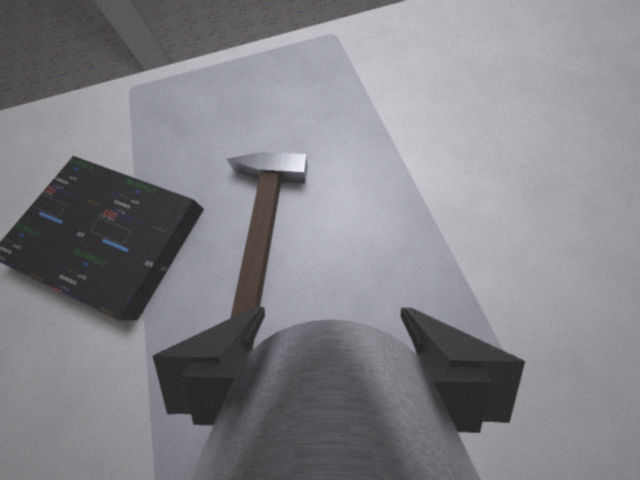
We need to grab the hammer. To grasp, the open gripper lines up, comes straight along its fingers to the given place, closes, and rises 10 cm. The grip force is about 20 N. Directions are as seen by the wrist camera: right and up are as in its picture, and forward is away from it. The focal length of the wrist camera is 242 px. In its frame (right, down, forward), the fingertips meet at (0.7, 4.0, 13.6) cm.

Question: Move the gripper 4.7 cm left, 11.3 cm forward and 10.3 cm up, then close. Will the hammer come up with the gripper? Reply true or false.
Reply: true

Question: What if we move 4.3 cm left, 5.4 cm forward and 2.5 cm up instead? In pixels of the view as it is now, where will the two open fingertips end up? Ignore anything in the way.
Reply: (225, 259) and (321, 259)

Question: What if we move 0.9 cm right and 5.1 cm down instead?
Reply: (280, 399) and (416, 403)

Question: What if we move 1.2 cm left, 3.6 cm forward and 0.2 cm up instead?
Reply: (259, 294) and (366, 294)

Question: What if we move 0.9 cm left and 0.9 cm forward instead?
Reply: (253, 306) and (379, 307)
